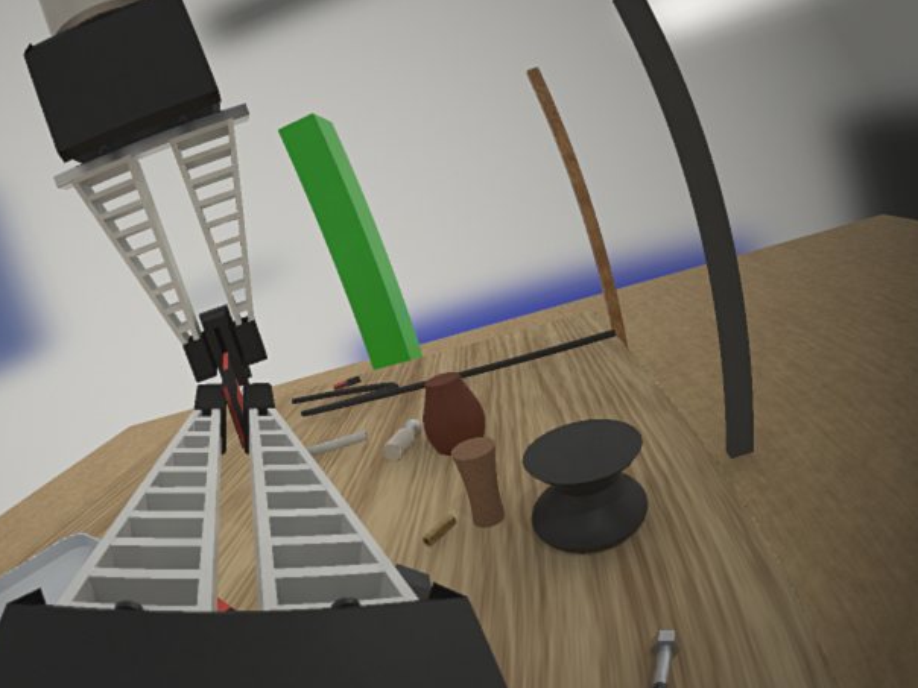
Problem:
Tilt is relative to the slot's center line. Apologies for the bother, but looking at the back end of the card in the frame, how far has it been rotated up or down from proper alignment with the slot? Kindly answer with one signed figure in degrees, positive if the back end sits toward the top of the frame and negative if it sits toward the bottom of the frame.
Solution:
-8°
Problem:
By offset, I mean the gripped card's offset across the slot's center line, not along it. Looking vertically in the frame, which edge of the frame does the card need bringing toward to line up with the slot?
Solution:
The top edge
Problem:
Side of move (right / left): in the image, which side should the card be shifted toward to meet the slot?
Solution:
Left
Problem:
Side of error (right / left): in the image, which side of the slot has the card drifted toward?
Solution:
Right
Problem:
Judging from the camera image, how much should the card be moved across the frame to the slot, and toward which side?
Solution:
3.9 mm toward the left
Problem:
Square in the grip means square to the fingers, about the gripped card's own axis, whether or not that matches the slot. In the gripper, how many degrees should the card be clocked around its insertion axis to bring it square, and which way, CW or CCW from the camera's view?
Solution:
16° CW
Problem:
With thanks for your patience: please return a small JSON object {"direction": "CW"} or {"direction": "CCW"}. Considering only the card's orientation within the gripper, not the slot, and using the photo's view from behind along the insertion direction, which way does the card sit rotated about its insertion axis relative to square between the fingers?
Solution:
{"direction": "CCW"}
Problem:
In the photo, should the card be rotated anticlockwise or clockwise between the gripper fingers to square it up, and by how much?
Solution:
It should be rotated 16° clockwise between the fingers.
